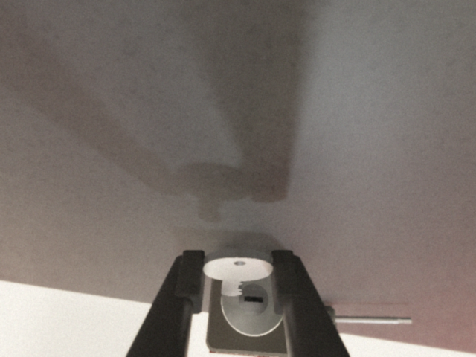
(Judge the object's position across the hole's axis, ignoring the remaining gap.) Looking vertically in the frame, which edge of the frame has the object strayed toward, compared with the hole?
The bottom edge

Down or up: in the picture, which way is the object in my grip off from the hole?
down

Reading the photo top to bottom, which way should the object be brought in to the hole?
Toward the top

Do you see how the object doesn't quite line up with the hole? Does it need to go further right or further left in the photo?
It needs to go further right.

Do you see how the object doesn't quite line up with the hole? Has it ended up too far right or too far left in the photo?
It's ended up too far left.

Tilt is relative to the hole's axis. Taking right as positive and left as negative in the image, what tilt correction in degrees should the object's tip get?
6°

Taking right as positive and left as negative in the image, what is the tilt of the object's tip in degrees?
-6°

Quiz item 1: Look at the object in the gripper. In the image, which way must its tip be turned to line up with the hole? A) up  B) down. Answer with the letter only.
A

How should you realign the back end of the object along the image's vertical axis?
Tilt it down

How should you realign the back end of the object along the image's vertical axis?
Tilt it down
